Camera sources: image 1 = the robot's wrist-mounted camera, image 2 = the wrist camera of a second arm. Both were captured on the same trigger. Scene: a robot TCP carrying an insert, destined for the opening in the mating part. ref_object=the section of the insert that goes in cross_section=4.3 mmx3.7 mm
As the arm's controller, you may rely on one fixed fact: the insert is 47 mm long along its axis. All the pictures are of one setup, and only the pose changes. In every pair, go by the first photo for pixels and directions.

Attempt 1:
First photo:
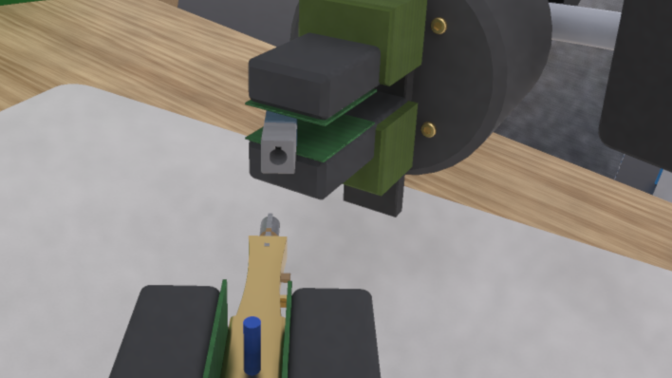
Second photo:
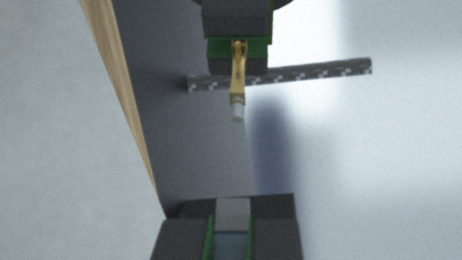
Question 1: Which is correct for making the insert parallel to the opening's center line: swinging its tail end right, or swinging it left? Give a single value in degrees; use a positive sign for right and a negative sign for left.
0
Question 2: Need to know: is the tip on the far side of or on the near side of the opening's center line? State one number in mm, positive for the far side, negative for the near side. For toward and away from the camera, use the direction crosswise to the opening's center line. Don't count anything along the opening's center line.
0.0
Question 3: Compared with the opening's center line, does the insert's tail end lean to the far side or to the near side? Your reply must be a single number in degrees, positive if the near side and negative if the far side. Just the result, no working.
0
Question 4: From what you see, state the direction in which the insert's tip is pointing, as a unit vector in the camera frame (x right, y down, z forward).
[-0.02, -0.38, 0.92]
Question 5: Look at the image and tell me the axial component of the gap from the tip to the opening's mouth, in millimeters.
29.0 mm

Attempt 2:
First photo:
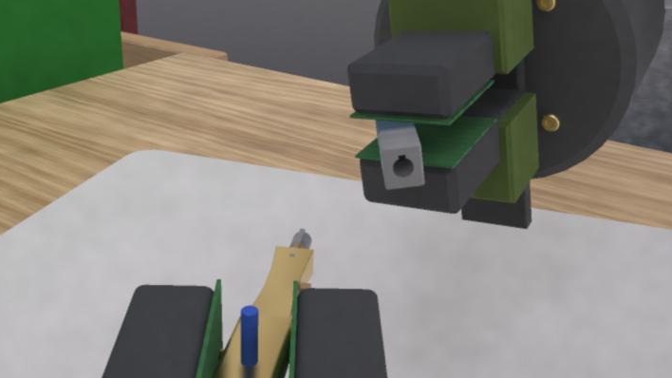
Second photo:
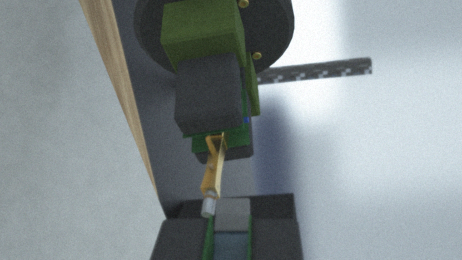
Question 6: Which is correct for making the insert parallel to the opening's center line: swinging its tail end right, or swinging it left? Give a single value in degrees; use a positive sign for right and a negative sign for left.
8
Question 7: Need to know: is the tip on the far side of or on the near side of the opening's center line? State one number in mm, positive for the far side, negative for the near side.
11.4
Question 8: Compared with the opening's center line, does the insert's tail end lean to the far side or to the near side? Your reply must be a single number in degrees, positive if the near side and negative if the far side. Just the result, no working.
3
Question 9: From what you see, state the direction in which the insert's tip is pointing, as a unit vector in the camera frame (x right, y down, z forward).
[0.14, -0.28, 0.95]
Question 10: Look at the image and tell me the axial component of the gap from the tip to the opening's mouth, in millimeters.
5.7 mm

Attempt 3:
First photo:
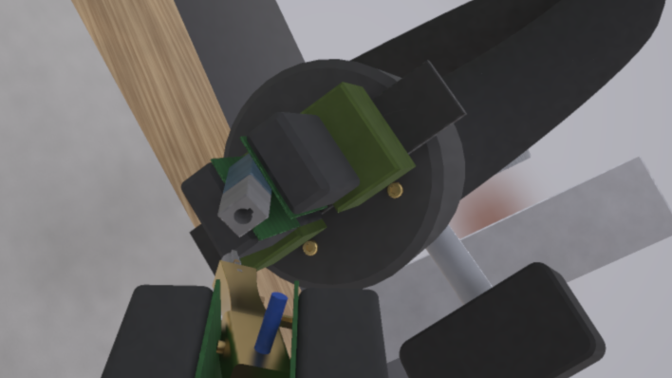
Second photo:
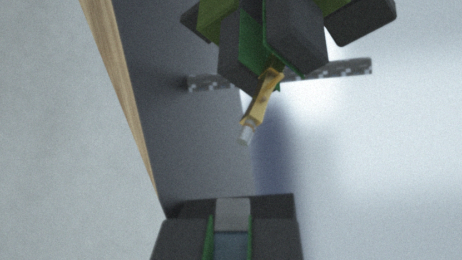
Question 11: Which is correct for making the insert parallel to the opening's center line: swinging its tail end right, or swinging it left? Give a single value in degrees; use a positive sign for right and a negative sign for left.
-9
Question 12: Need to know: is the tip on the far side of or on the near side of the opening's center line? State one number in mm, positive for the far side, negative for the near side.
-2.9
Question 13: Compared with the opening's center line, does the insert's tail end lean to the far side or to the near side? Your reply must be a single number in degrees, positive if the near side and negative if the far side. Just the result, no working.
16
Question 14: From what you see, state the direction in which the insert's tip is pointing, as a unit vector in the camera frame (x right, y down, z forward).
[-0.22, -0.14, 0.96]
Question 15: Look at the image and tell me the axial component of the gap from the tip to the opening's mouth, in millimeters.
22.0 mm
